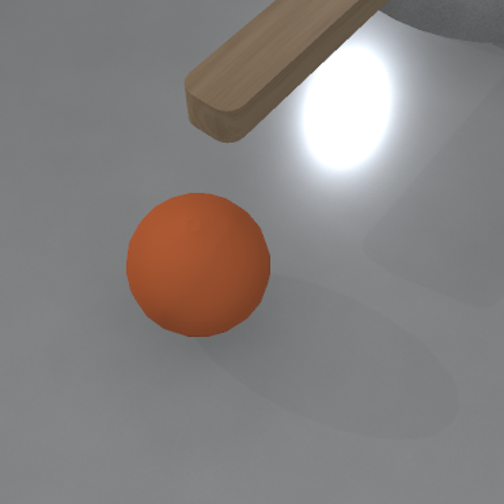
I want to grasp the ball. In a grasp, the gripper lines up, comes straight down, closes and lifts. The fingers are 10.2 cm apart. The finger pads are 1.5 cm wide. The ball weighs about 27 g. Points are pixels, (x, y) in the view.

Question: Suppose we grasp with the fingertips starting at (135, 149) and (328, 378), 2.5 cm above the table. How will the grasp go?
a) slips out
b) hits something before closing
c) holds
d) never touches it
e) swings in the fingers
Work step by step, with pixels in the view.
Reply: Way in: clear.
The fingers overlap it by 1.9 cm from their tips.
Width at the pads: 4.2 cm
Once gripped, the pads press on it about 10° from head-on.
Weight: about 27 g
Center of mass: (198, 265), 0.8 cm horizontally from the middle of where it's gripped
The pads can hold that.
Answer: c
